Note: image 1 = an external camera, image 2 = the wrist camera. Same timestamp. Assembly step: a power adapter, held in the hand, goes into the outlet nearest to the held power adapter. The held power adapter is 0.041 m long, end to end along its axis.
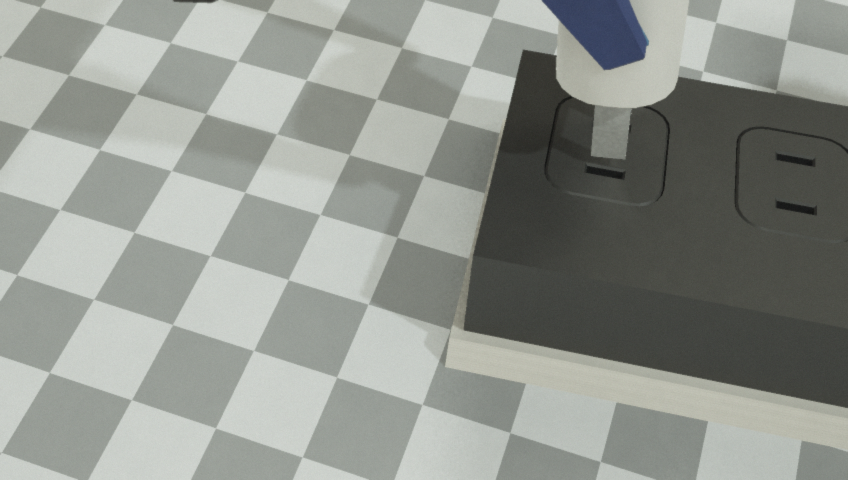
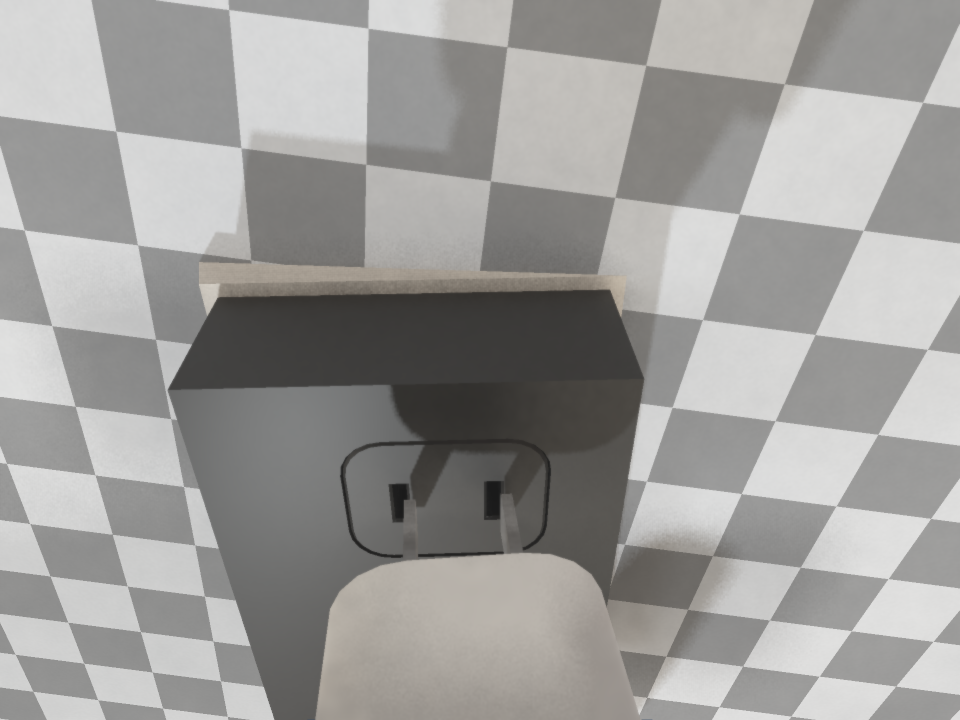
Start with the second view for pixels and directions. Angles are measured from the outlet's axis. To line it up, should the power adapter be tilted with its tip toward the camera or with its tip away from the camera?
Tilt it 6.3° with its tip toward the camera.
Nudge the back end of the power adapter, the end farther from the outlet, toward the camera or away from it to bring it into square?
Away from it
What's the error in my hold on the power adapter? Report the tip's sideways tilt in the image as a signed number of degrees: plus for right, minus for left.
-2.5°
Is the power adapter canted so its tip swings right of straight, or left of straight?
Left
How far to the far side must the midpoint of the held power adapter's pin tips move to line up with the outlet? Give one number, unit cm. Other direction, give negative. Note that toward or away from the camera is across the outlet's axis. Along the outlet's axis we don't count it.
0.00
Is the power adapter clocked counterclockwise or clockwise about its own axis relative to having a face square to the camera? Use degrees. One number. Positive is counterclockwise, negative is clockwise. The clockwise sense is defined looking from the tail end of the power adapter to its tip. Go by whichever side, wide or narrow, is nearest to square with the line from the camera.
-2.3
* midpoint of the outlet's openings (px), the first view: (608,147)
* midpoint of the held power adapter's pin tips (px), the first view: (611,134)
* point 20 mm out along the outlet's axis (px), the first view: (628,66)
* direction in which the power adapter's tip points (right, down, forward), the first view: [0.05, 0.70, 0.71]
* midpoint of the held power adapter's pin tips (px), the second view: (458,513)
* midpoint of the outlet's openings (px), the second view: (447,502)
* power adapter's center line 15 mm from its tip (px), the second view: (465,600)
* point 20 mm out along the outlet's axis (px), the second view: (446,633)
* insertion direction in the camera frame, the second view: [-0.04, -0.57, 0.82]
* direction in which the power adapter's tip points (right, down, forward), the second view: [-0.08, -0.48, 0.87]
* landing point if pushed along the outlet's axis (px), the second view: (458,502)
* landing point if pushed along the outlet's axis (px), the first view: (609,142)
